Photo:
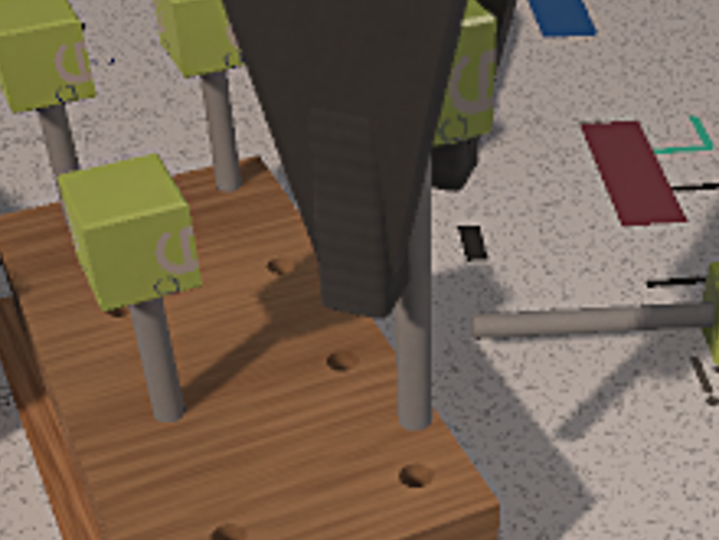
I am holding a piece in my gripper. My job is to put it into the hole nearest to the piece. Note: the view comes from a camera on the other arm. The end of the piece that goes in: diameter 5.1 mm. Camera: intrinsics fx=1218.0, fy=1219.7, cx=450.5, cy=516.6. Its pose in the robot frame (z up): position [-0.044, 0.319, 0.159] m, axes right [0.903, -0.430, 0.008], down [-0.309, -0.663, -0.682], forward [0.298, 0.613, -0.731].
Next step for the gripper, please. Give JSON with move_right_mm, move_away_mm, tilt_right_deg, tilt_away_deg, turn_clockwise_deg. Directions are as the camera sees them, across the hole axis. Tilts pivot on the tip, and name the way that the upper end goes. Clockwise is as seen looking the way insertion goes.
{"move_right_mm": -0.1, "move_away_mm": 0.0, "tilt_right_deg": 0, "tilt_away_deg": 0, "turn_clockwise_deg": 0}
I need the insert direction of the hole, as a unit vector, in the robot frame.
[0.00, 0.00, -1.00]
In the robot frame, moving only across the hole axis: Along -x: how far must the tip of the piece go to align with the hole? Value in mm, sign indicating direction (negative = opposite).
0
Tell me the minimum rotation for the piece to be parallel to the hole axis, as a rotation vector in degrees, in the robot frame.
[0, 0, 0]
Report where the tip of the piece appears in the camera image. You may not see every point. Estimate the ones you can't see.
(415, 422)
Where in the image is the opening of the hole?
(415, 475)
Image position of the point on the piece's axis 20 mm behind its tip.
(413, 313)
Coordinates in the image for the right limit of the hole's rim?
(433, 475)
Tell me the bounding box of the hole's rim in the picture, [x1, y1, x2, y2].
[398, 463, 433, 487]
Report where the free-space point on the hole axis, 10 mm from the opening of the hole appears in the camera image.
(414, 428)
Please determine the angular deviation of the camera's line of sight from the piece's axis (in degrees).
47
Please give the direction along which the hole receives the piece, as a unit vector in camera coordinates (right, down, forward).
[-0.01, 0.68, 0.73]
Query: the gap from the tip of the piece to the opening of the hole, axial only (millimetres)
11
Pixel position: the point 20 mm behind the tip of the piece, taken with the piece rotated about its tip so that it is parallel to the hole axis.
(413, 313)
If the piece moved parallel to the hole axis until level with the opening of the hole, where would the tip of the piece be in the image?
(416, 475)
